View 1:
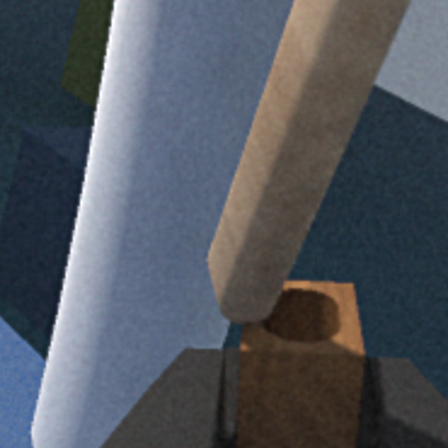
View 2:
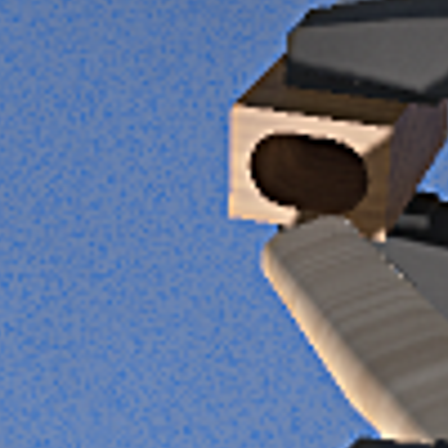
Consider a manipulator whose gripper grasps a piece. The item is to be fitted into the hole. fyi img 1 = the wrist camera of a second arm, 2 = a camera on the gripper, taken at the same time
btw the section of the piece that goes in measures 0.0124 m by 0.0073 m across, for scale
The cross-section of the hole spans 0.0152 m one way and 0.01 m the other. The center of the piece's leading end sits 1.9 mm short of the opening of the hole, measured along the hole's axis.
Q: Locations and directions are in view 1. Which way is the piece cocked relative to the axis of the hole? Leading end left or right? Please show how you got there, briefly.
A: Leading end at (233, 299)
30 mm back along its center line: (299, 130)
If it were straight, that would be at (241, 66)
The difference has a component of 61.3 px right
At about 9.07 px/mm, that's 61.3 / 9.07 = 6.8 mm
Its rear end leans asin(6.8 / 30) = 13° that way, so its leading end points left
Answer: Left

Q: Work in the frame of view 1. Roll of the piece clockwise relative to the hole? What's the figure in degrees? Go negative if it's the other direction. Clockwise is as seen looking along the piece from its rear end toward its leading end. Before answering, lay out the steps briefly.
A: Across its leading end, its midline runs from (217, 300) to (249, 298)
Matched to the hole, that would run from (216, 295) to (249, 303)
So it's rolled about 21° counterclockwise
Answer: -21

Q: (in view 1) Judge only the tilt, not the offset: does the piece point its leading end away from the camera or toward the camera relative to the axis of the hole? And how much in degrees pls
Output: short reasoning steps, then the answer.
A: If it were straight, the piece would be seen about 64° from end-on
It's seen about 39° from end-on
Its rear end leans 64 - 39 = 25° toward the camera, so its leading end points away from the camera
Answer: Away, 25°

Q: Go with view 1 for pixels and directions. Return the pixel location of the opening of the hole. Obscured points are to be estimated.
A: (301, 314)

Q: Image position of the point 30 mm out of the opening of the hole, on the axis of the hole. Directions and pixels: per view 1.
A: (316, 85)

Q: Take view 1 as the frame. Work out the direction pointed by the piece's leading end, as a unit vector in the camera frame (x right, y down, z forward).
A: [-0.25, 0.63, 0.73]

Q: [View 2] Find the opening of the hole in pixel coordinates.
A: (308, 173)

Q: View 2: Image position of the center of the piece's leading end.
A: (305, 245)

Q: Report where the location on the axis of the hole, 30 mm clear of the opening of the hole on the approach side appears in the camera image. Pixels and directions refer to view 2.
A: (230, 272)

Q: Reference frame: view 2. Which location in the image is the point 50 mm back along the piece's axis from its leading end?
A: (392, 351)

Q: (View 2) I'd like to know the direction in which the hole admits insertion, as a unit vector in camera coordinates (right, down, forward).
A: [0.19, -0.40, 0.90]

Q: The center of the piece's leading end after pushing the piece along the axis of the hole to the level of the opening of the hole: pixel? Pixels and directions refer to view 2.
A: (309, 239)

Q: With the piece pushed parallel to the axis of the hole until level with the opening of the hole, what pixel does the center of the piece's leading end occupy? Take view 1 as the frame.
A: (232, 312)
